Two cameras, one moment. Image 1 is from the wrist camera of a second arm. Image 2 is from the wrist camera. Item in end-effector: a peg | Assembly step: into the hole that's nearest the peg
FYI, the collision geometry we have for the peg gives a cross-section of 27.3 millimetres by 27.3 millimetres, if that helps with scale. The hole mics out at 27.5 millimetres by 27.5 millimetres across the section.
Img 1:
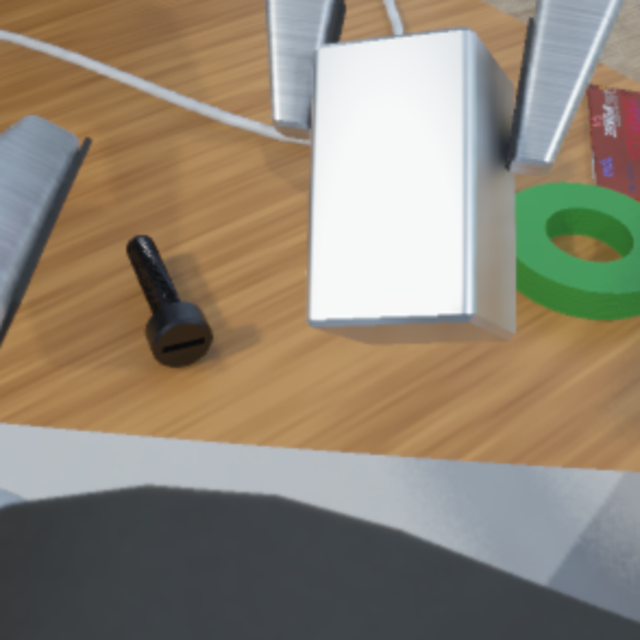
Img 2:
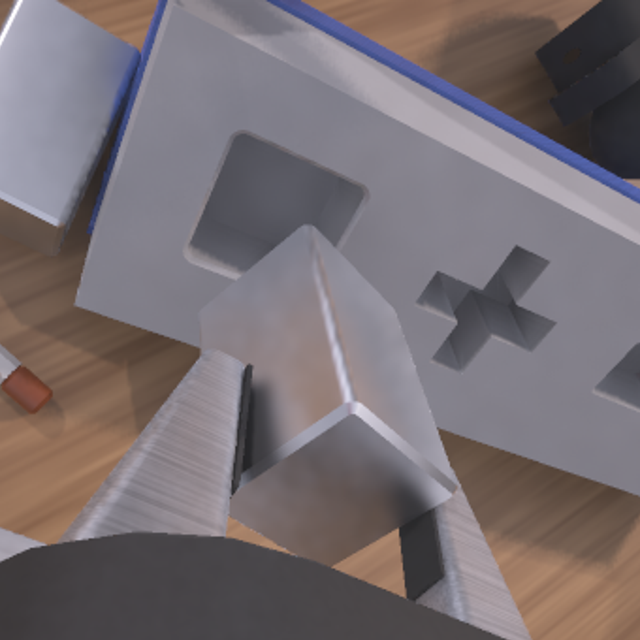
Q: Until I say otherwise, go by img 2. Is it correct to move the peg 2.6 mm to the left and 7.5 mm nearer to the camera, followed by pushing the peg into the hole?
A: Not yet. Tilt the peg's rear end 3° to the left and 2° nearer to the camera, pivoting on its tip. Turn it 23° anticlockwise, as seen from its rear end. Then make that move, and push it straight in.

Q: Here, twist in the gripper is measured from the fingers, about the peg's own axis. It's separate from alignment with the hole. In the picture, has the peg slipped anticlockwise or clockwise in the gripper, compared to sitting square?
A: clockwise

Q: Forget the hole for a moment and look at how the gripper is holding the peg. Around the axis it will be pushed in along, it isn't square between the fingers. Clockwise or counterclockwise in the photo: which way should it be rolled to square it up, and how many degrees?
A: counterclockwise, 18 degrees

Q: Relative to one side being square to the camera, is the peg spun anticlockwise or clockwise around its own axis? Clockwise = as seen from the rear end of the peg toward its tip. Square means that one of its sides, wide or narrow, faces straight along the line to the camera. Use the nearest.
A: anticlockwise
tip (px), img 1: [414, 334]
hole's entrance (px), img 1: [447, 460]
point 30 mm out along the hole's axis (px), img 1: [460, 268]
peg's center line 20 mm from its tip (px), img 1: [416, 212]
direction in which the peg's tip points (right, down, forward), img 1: [-0.01, 1.00, -0.10]
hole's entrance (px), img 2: [274, 225]
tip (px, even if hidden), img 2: [298, 311]
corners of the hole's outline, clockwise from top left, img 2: [237, 131], [368, 192], [305, 302], [185, 256]
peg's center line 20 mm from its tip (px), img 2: [312, 381]
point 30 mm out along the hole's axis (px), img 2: [283, 310]
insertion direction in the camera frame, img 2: [-0.09, -0.70, 0.71]
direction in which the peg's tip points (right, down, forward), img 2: [-0.14, -0.72, 0.68]
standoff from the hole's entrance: 19.6 mm
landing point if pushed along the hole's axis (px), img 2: [291, 257]
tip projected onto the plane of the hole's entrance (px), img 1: [405, 457]

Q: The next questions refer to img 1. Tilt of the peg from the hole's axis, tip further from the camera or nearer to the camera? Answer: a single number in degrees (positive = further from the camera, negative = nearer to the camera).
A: 0

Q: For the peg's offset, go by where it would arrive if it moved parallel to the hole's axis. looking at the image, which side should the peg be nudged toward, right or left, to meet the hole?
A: right

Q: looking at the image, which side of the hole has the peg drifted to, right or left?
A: left
